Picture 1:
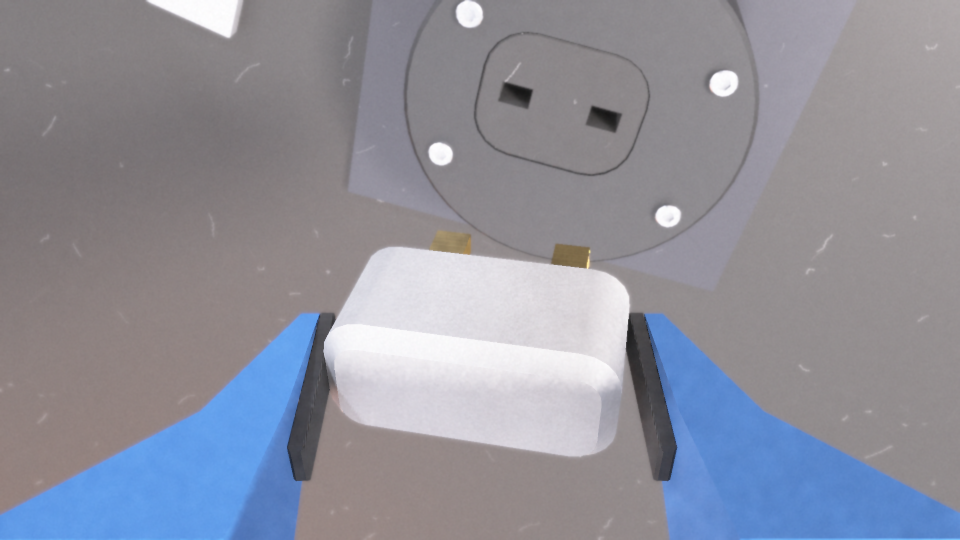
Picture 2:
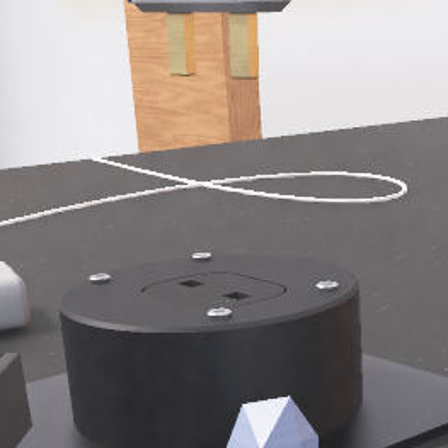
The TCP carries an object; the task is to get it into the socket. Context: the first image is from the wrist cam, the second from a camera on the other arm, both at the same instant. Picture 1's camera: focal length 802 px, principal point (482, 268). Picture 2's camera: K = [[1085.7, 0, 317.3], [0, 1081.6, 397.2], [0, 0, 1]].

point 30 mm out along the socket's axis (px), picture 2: (204, 183)
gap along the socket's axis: 57.7 mm
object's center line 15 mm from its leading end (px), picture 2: (210, 17)
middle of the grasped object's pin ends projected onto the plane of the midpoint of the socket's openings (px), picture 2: (229, 288)
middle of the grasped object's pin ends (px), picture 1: (513, 246)
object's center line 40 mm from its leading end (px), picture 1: (466, 397)
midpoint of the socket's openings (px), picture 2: (213, 289)
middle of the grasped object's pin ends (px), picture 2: (213, 77)

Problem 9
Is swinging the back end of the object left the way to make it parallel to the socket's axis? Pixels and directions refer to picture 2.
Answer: yes

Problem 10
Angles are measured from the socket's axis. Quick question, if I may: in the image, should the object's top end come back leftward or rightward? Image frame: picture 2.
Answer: It should come back 1.9° leftward.
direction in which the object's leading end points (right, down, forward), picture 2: [0.01, 0.93, 0.35]
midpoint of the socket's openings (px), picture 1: (559, 107)

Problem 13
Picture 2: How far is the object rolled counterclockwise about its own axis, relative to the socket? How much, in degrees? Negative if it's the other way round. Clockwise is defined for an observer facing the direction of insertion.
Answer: 12.0
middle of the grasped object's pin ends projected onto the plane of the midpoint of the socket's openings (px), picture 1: (544, 116)
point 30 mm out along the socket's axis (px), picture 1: (547, 165)

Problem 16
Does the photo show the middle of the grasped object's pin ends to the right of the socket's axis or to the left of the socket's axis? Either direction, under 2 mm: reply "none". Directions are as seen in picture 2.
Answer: right

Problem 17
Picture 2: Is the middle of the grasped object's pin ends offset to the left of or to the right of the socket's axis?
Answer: right
